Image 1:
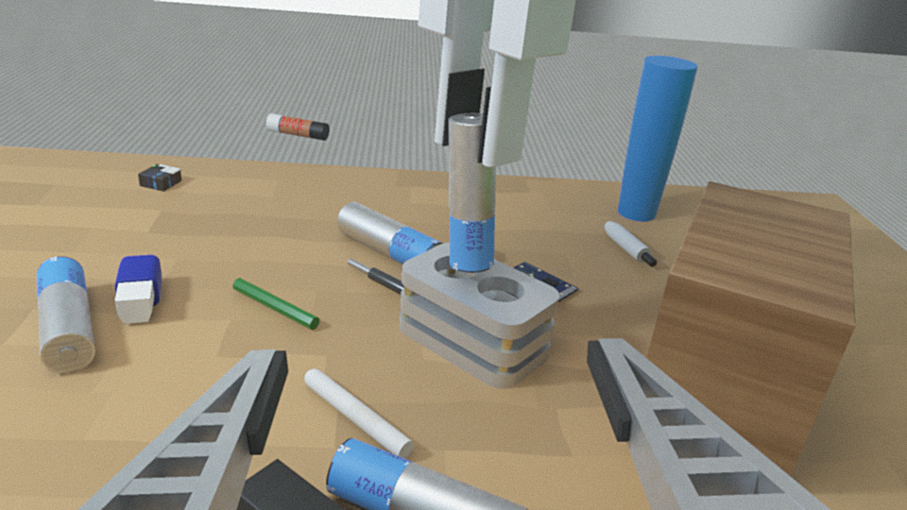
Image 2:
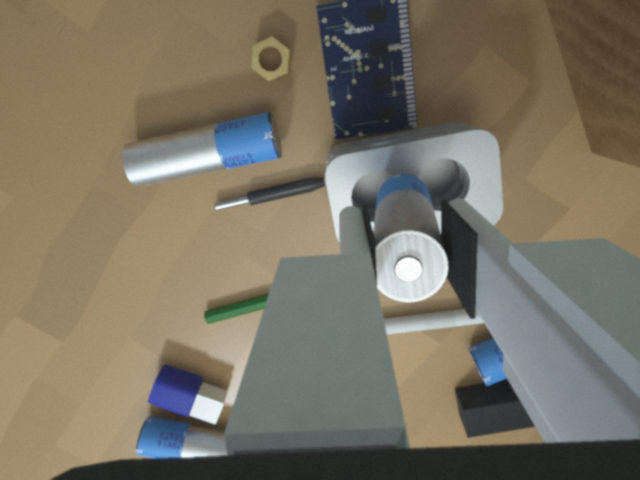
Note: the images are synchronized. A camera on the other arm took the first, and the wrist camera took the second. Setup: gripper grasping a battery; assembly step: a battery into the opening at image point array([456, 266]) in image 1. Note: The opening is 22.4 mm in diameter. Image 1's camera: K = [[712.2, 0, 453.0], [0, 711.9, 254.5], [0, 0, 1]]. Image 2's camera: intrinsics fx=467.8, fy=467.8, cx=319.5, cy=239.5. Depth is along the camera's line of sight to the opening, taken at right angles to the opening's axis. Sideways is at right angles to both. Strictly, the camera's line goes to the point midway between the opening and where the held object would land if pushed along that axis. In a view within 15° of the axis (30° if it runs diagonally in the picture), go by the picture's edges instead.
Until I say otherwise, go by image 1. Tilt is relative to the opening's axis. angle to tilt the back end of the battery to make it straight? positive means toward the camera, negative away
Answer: +4°
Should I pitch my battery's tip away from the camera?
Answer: Yes.
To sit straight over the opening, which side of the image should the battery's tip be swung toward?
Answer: Left
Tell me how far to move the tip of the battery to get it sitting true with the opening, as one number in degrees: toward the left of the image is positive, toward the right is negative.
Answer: 5°
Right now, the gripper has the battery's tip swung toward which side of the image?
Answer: Right
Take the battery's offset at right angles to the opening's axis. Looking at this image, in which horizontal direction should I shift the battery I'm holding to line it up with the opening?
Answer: To the left.
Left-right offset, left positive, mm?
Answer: -7.2 mm
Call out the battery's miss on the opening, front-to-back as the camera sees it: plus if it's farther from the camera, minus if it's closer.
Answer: -6.7 mm
